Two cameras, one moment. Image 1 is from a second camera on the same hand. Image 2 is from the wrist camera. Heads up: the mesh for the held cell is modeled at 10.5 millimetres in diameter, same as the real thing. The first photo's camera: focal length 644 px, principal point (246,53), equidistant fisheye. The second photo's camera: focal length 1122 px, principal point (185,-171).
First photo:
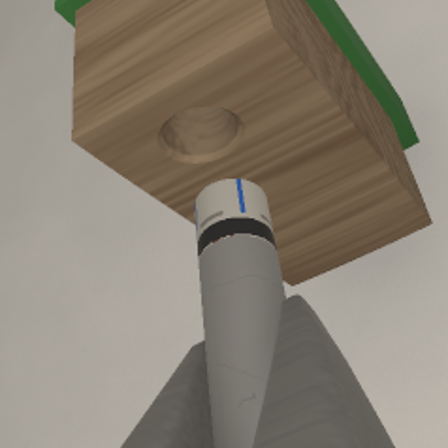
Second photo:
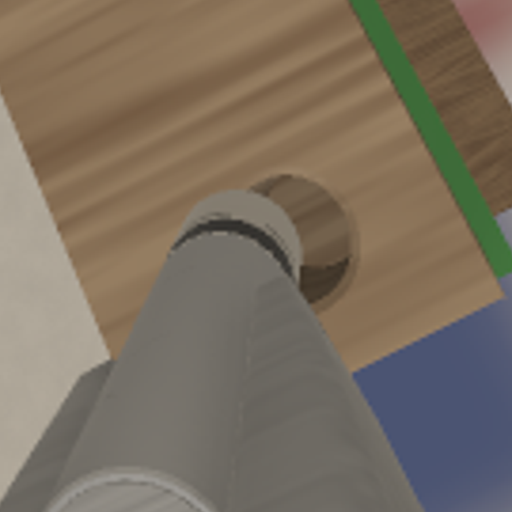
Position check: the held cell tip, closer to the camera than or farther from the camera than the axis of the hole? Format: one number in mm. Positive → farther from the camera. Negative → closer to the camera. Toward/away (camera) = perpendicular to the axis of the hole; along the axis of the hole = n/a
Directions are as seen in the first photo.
0
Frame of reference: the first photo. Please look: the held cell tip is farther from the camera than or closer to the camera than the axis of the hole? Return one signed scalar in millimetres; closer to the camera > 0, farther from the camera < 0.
0
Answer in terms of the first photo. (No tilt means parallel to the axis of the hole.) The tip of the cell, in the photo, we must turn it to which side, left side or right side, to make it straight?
left
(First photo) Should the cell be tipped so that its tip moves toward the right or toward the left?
Its tip should move toward the left.
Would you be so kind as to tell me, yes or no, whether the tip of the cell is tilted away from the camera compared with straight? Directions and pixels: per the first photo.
Yes
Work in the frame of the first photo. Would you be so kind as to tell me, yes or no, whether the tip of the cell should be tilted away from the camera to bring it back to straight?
No
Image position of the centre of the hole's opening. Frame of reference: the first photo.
(201,136)
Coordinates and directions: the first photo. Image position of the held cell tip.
(230,203)
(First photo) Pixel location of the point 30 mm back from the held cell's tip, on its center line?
(255,384)
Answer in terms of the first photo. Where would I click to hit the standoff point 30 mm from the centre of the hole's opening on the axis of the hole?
(231,312)
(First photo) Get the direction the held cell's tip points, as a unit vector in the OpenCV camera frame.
[-0.11, -0.51, 0.85]
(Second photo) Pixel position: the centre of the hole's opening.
(287,241)
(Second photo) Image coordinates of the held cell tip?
(239,250)
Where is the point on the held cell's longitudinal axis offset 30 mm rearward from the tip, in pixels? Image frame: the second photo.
(183,431)
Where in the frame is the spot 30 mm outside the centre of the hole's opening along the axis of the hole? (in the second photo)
(238,288)
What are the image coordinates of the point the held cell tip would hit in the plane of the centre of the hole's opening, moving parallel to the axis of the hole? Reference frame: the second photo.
(260,234)
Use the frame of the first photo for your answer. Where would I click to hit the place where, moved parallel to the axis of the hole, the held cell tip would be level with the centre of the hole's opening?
(218,135)
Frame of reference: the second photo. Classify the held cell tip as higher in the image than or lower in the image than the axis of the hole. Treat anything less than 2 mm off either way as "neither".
neither
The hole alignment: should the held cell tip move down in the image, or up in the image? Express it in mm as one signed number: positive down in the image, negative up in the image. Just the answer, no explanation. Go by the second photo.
1
